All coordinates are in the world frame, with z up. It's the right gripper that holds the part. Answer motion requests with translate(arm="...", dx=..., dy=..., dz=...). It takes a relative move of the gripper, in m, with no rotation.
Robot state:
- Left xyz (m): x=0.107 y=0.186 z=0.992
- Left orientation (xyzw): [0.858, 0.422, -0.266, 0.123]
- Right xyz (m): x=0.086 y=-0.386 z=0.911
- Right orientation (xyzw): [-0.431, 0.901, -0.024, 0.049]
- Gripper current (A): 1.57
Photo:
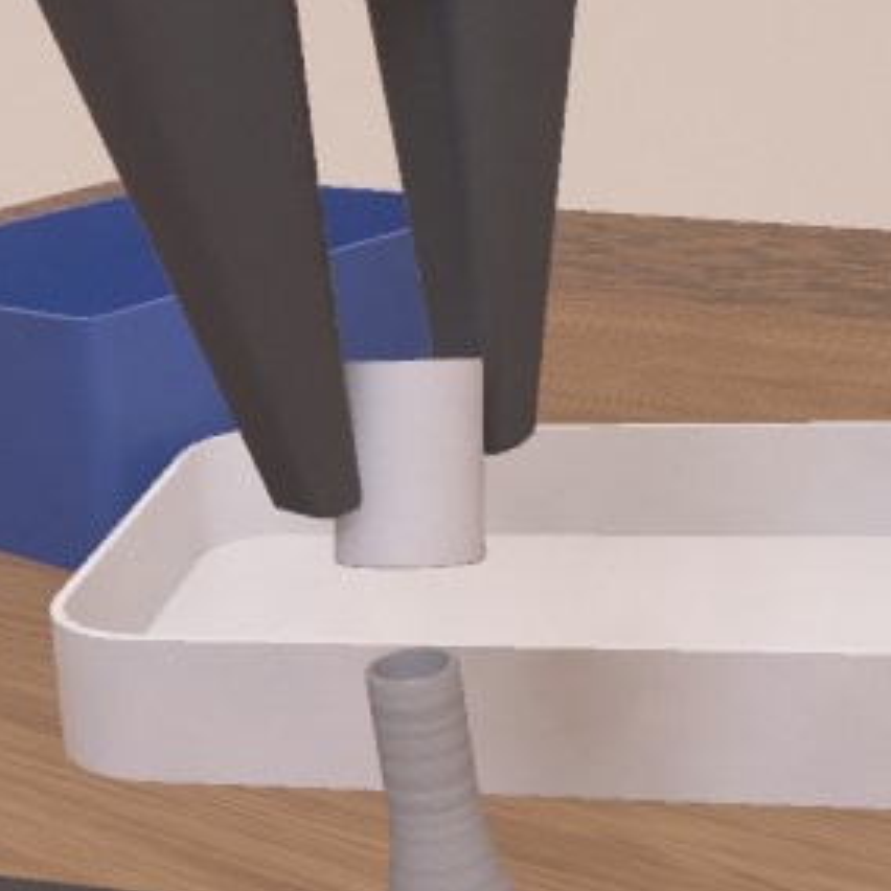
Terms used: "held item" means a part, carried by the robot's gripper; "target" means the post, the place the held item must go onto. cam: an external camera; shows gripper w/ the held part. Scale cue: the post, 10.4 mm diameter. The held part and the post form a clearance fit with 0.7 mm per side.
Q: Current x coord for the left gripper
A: 0.107
